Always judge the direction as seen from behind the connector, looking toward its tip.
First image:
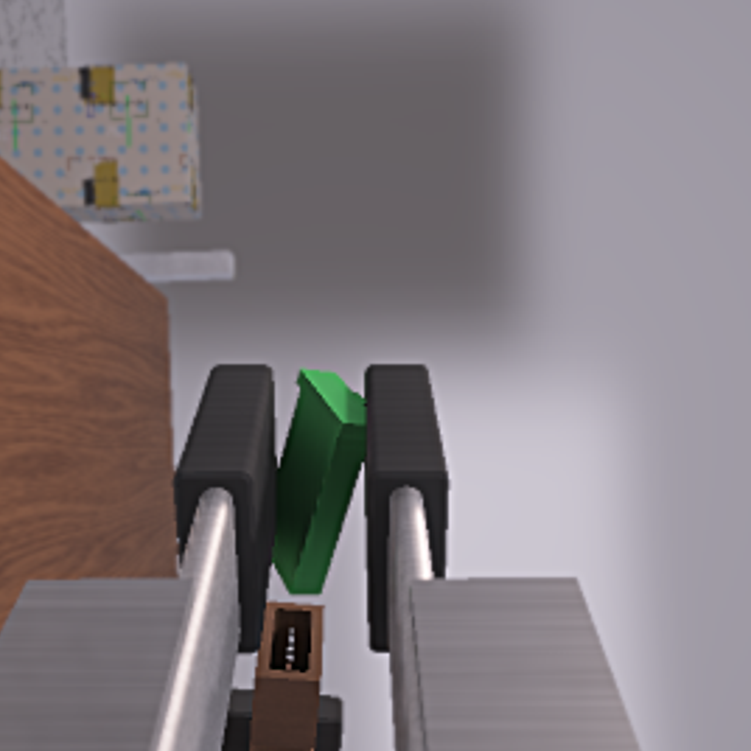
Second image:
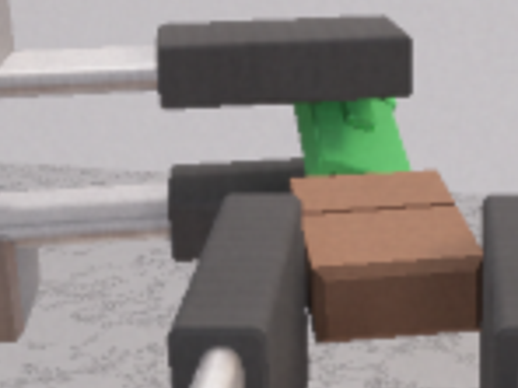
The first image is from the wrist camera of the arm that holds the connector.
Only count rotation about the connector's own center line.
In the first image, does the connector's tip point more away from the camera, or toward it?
away
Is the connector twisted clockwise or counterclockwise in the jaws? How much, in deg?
23 deg counterclockwise
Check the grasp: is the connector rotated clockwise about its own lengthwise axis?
no
